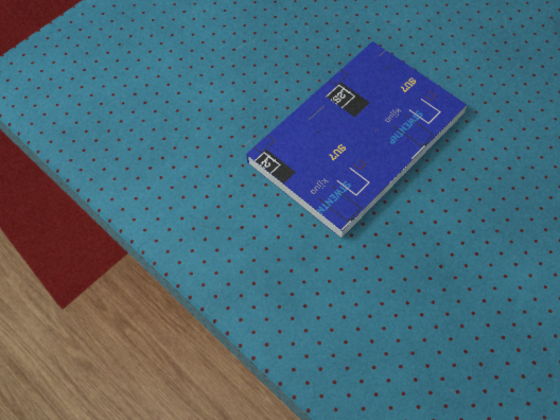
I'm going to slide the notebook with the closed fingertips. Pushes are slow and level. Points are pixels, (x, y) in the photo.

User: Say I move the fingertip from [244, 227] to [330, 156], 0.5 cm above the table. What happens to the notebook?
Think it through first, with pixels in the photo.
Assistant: In the photo, it goes mostly right.
The center of mass is at [358, 133].
The push's line passes through the center of mass.
Pushing right, through the center of mass, slides it with almost no turn.
Answer: It slides along with almost no turn.
